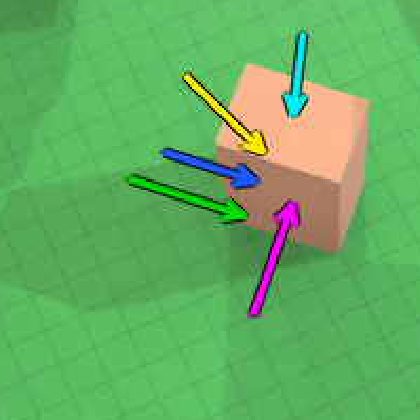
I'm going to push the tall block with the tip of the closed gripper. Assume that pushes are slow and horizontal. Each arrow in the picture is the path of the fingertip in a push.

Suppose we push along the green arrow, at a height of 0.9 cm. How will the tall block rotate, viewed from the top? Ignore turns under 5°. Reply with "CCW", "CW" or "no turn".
CCW
